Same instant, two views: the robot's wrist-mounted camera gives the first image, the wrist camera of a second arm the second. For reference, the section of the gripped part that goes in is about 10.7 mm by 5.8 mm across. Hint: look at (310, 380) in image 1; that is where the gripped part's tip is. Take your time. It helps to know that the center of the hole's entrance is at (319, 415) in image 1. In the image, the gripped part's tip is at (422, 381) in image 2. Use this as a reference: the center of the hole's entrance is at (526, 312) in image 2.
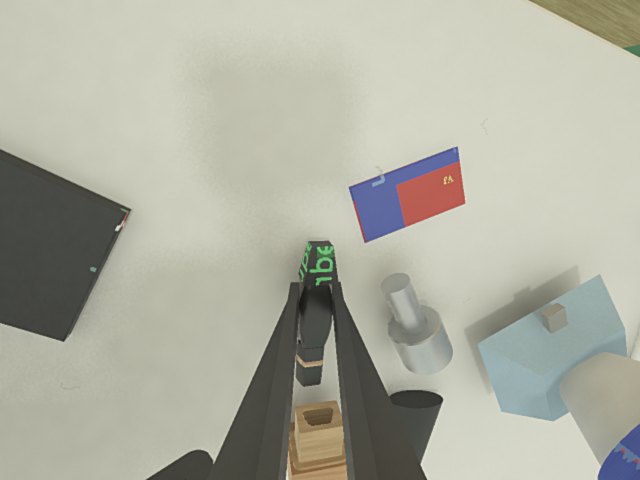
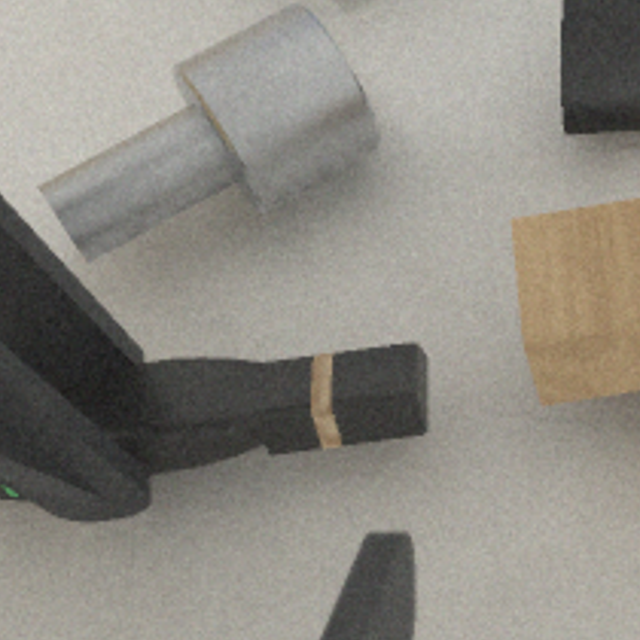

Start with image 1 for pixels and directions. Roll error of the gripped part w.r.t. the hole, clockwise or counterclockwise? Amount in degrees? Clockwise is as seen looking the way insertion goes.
3° counterclockwise
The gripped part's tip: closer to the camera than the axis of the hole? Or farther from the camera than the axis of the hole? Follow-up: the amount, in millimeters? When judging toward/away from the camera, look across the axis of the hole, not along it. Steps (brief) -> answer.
Image 1: tip at (310, 380), hole at (319, 415)
Image 2: tip at (422, 381), hole at (526, 312)
Let g be the gap along the axis, d the offset away from image 1's camera, and s the offset to the right in image 1
s ≈ -4.0 mm
In image 1 it looks 11.7 mm out along the axis: 0.66 g + 0.75 d + 0.02 s = 11.7
In image 2 it looks 12.2 mm out along the axis: 1.0 g - 0.08 d - 0.04 s = 12.2
Solving: g = 12.4 mm, d = 4.8 mm
Final answer: 4.8 mm farther
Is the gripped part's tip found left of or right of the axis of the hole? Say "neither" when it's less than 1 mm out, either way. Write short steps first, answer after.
Tip at (310, 380), hole at (319, 415)
Gap along the axis ≈ 12.5 mm
Pushed straight in, it lands at (309, 405)
Its miss has a component of 10.3 px left
Scale that way ≈ 2.57 px/mm
Offset = 10.3 / 2.57 = 4.0 mm
Final answer: Left
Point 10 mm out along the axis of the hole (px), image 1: (320, 395)
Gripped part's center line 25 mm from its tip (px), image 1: (314, 324)
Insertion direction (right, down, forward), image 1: [-0.04, 0.94, 0.34]
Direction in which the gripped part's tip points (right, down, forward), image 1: [-0.07, 0.94, 0.33]
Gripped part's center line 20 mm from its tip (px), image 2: (239, 406)
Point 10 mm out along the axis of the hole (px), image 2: (433, 327)
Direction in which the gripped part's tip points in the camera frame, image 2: [0.99, -0.13, -0.01]
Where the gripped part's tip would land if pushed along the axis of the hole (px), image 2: (536, 362)
